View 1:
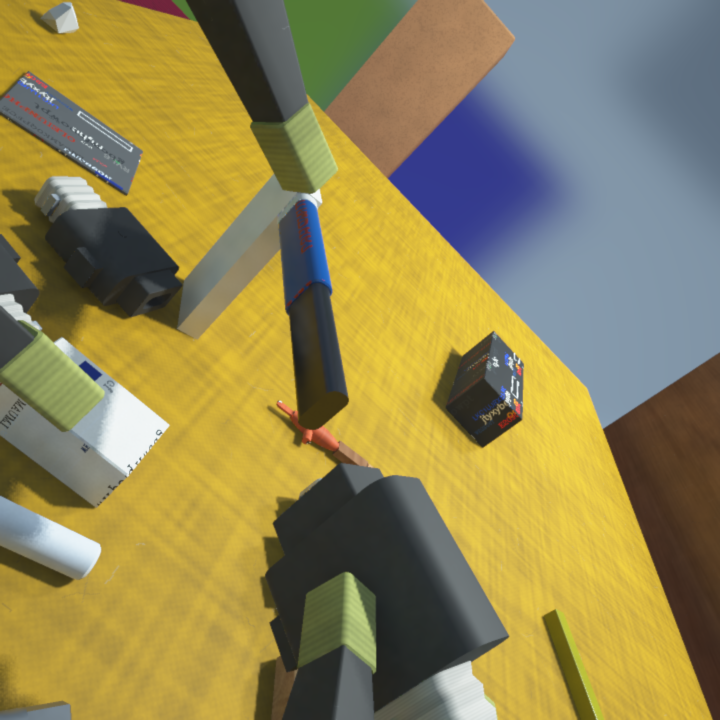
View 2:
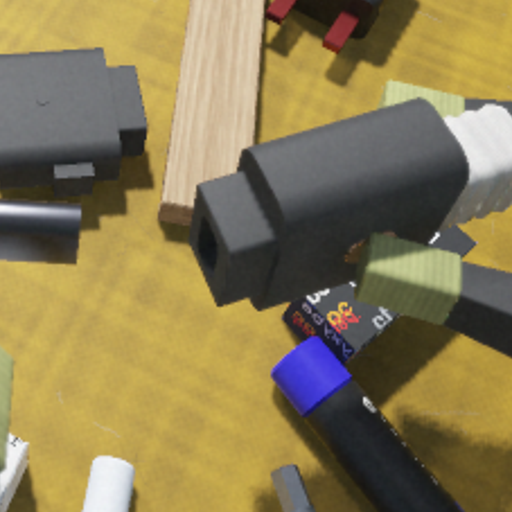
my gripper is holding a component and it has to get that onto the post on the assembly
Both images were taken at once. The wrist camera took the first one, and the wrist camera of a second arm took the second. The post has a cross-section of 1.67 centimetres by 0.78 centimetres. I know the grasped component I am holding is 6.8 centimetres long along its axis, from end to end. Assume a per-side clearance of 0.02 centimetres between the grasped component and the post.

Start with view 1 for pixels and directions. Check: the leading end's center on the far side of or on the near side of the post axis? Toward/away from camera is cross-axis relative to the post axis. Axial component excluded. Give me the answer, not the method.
far side
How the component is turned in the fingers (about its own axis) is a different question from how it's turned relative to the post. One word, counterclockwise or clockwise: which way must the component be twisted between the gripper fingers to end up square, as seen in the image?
clockwise
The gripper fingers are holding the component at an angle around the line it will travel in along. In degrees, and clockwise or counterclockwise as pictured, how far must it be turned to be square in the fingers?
10 degrees, clockwise
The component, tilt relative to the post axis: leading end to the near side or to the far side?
near side
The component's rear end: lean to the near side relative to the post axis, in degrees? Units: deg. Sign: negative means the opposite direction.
-12
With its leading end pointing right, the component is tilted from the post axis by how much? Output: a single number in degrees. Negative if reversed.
-16
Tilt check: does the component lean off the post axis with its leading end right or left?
left
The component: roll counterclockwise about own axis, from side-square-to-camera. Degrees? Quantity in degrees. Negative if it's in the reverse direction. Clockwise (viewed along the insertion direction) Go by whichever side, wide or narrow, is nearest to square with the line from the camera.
34
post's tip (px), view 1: [323, 411]
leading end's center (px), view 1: [326, 495]
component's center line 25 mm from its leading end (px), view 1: [369, 589]
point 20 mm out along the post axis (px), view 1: [330, 467]
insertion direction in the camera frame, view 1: [-0.14, -0.66, 0.74]
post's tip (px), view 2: [78, 234]
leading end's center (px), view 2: [207, 247]
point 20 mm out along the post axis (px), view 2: [177, 240]
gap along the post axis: 26.5 mm
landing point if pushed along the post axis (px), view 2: [78, 240]
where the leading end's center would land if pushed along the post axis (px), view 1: [317, 417]
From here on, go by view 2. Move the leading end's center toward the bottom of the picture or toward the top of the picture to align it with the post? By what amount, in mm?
1.1 mm up
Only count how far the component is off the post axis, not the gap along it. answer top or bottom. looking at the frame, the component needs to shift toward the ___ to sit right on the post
top
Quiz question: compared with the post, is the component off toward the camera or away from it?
Away from it
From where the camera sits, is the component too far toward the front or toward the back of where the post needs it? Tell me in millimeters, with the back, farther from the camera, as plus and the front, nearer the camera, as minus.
+2.8 mm
